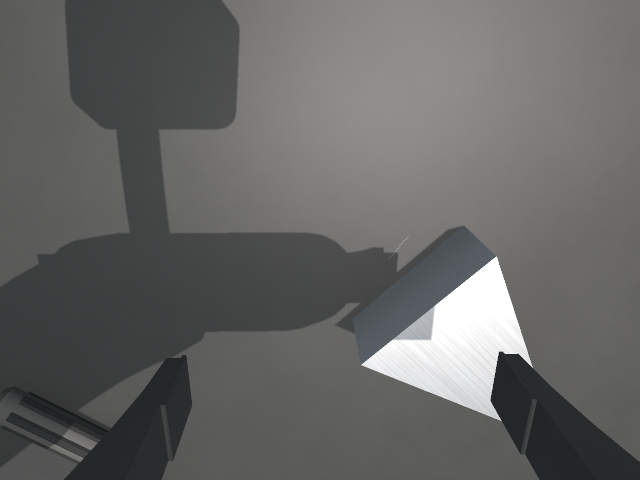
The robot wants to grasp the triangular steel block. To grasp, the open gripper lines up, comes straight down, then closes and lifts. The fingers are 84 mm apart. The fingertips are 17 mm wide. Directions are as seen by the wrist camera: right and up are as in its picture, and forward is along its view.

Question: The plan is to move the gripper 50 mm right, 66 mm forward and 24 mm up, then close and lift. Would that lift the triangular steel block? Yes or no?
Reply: No
